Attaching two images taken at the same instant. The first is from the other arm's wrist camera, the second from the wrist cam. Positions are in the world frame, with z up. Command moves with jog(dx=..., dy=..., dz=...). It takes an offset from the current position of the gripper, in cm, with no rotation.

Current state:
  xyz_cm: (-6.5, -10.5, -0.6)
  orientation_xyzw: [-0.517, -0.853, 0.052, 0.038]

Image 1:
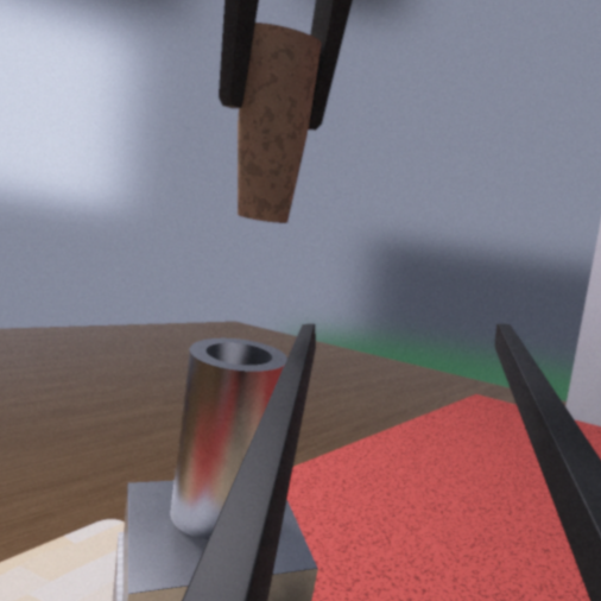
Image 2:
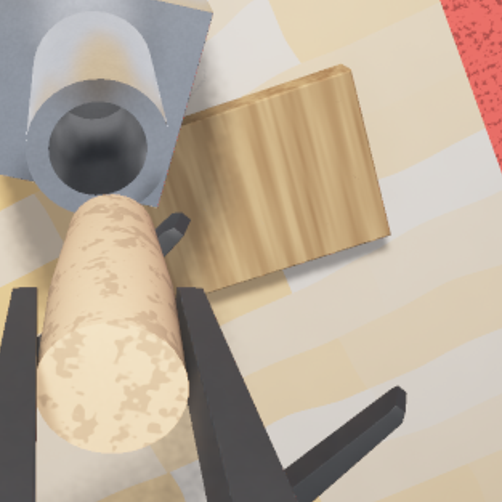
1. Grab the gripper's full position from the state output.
(-6.5, -10.5, -0.6)

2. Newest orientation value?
[-0.517, -0.853, 0.052, 0.038]
